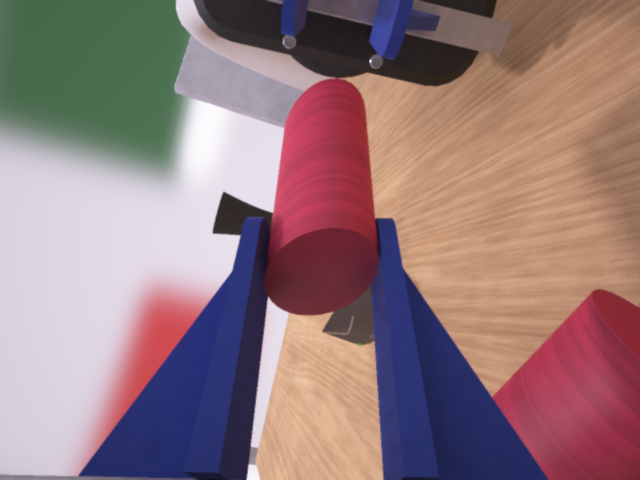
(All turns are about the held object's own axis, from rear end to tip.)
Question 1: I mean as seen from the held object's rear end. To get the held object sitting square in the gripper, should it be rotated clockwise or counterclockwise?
counterclockwise
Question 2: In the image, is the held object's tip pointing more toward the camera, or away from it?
away
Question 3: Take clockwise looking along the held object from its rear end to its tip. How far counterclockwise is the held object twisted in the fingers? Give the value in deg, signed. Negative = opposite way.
-20
